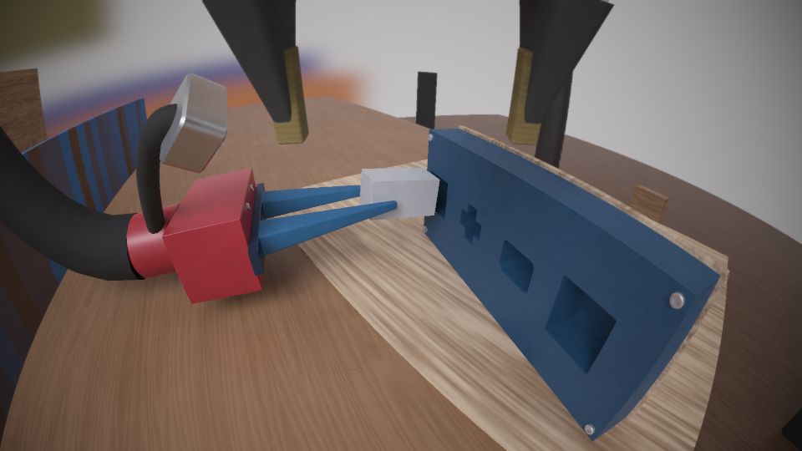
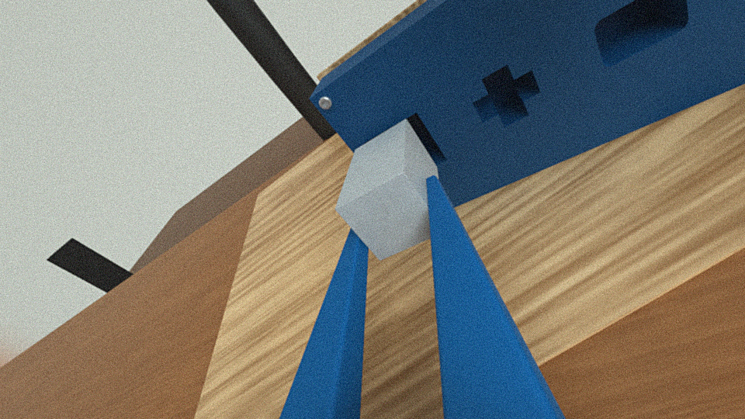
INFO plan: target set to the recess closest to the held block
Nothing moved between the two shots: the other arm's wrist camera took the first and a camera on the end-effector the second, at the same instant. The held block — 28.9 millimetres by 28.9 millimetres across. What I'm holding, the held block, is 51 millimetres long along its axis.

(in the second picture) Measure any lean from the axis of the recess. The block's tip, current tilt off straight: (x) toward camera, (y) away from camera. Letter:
y
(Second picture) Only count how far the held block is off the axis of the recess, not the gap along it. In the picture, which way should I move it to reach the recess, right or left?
right
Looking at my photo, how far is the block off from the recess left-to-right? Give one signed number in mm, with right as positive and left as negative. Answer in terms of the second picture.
-4 mm
